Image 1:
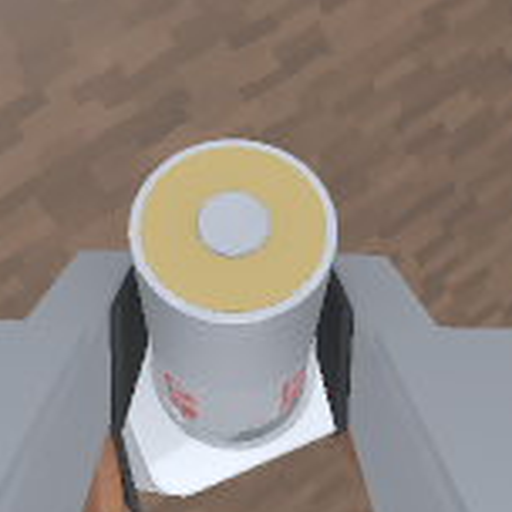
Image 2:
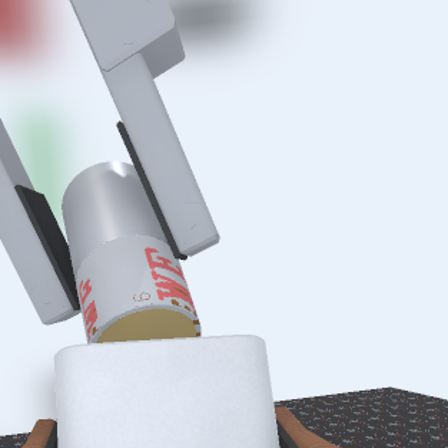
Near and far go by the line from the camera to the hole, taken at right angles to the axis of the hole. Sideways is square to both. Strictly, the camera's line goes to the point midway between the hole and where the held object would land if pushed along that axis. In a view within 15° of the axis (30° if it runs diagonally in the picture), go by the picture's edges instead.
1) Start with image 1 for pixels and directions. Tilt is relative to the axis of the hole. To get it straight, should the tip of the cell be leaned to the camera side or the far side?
Lean it 6° to the camera side.

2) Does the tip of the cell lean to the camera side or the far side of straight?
It leans to the far side, by 6°.

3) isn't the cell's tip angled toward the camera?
no

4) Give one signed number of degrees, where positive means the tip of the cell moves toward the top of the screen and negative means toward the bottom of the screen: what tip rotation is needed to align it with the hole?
18

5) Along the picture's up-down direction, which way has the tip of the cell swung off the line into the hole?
Downward

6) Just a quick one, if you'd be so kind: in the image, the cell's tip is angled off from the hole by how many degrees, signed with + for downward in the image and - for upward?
+18°

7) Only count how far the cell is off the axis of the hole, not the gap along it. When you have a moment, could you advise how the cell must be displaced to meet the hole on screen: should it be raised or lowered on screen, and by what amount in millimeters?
Lowered, 1.2 mm

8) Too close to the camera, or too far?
Too close.

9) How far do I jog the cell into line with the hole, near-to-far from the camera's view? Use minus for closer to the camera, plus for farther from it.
+2.6 mm
